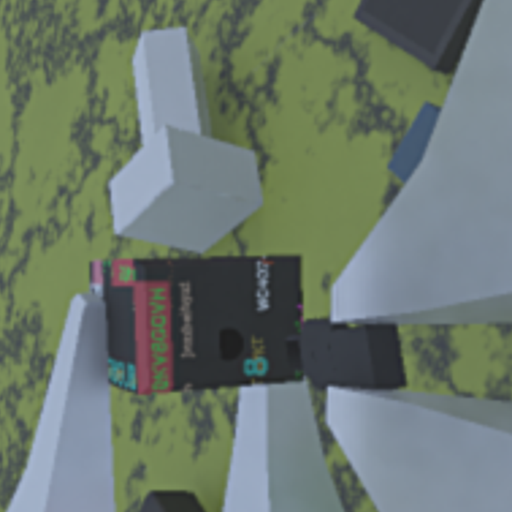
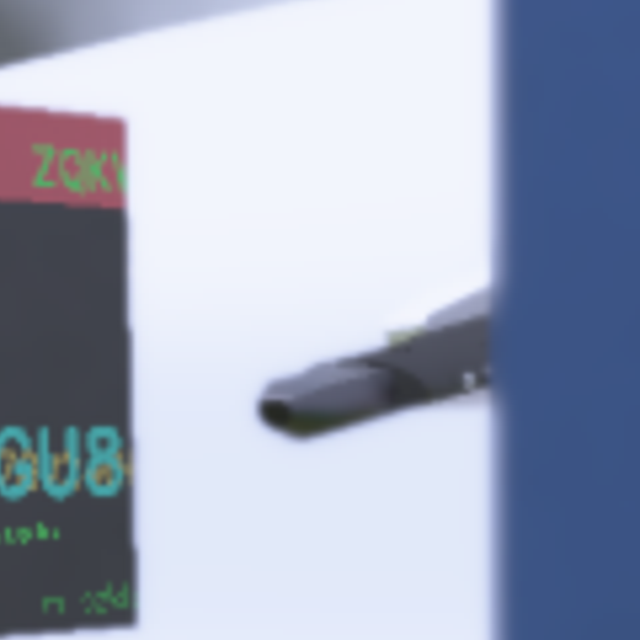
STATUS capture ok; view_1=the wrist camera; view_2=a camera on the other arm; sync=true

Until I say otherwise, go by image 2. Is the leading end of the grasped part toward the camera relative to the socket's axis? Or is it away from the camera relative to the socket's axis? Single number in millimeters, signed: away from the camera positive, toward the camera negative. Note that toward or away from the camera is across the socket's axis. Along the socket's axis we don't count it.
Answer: 0
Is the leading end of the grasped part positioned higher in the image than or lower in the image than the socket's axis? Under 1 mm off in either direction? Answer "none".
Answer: Lower
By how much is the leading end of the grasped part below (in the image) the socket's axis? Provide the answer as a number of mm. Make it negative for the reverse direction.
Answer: 2
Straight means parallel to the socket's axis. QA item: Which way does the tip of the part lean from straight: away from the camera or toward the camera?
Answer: The tip leans 4° toward the camera.
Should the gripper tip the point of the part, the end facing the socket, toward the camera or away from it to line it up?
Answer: Away from it
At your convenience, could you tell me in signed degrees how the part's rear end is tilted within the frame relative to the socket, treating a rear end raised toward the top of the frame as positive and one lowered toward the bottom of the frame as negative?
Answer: +9°
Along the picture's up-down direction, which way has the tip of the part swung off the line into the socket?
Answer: Downward
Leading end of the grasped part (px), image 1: (292, 352)
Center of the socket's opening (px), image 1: (228, 344)
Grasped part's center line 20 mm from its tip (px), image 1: (327, 354)
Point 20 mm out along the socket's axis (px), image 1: (269, 351)
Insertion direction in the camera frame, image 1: [-0.39, -0.07, 0.92]
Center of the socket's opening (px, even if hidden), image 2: (57, 383)
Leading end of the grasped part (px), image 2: (272, 411)
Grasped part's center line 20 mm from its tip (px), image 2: (402, 375)
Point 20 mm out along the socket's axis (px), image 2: (228, 385)
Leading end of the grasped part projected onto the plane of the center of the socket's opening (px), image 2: (58, 410)
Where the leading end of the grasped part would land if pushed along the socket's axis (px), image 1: (238, 343)
